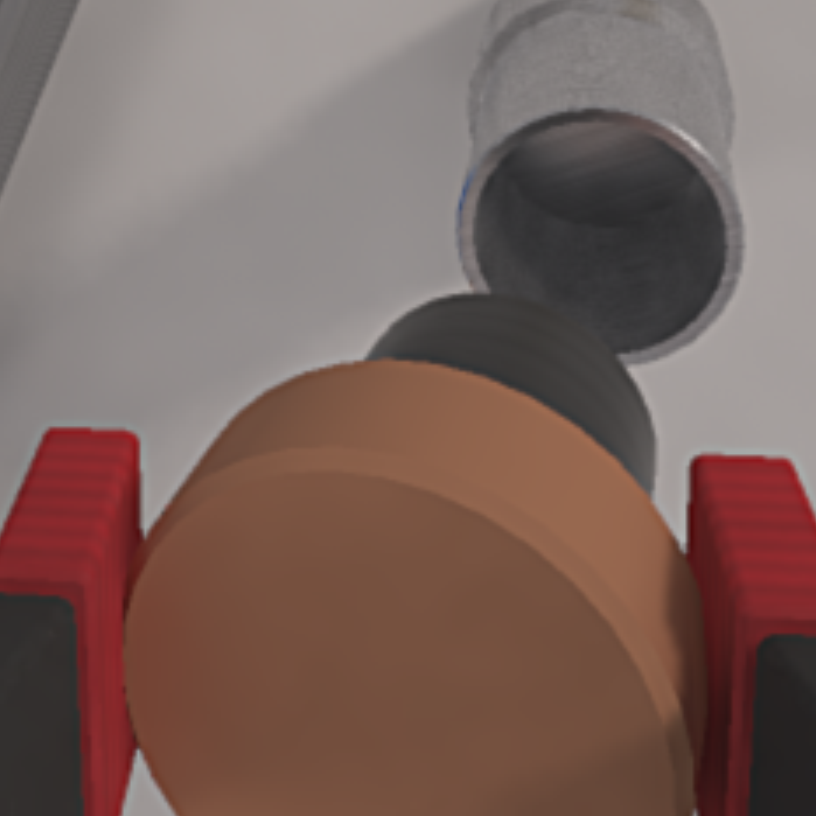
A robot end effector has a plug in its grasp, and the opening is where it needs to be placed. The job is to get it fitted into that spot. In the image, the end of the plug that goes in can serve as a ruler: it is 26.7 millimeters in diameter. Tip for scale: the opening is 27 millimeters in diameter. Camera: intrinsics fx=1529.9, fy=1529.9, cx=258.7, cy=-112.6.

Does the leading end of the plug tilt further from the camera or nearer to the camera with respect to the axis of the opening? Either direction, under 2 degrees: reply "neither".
neither
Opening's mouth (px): [597, 240]
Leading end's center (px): [502, 433]
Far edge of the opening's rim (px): [590, 353]
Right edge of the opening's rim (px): [726, 253]
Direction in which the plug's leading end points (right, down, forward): [0.36, -0.20, 0.91]
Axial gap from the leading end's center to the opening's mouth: 42.1 mm
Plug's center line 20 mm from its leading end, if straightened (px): [484, 585]
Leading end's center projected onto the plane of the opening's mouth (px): [526, 226]
